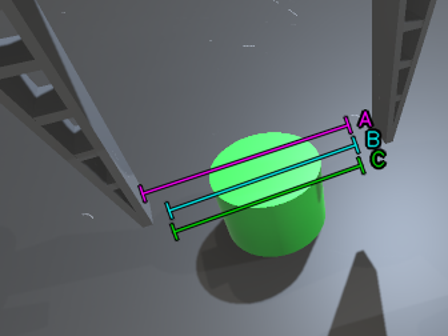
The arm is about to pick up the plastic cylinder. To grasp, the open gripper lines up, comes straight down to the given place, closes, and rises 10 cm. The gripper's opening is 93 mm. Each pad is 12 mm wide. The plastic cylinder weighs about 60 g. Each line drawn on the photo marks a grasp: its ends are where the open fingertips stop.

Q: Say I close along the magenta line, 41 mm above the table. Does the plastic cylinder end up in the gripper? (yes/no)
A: no
